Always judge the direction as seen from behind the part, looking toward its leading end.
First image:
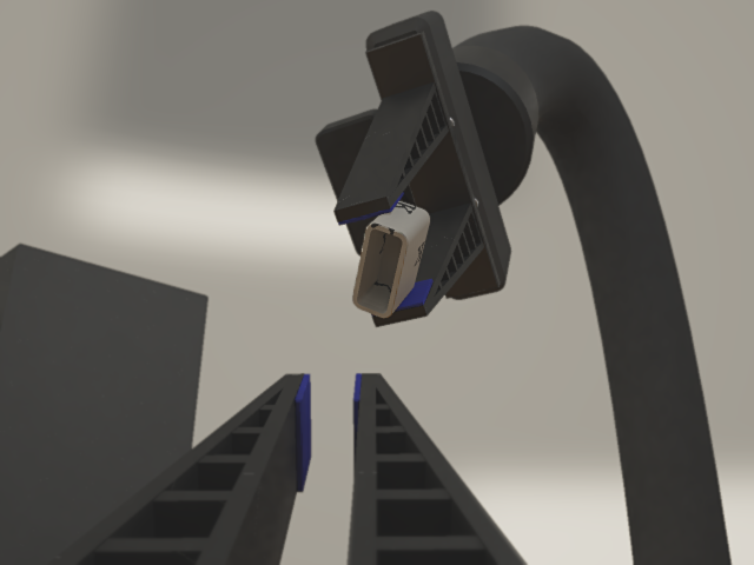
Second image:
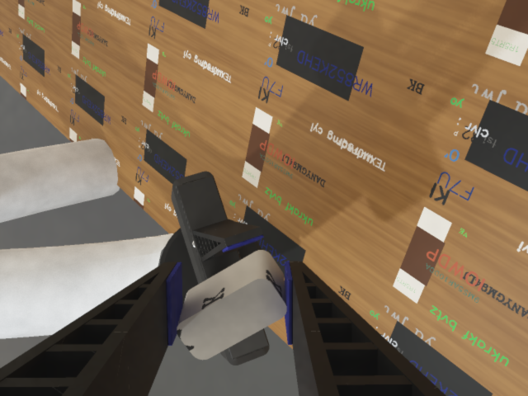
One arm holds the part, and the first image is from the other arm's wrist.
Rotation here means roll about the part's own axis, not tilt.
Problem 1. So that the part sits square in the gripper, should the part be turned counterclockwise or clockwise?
Clockwise
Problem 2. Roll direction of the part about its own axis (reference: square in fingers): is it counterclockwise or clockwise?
Counterclockwise
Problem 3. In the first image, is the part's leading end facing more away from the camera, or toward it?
Toward
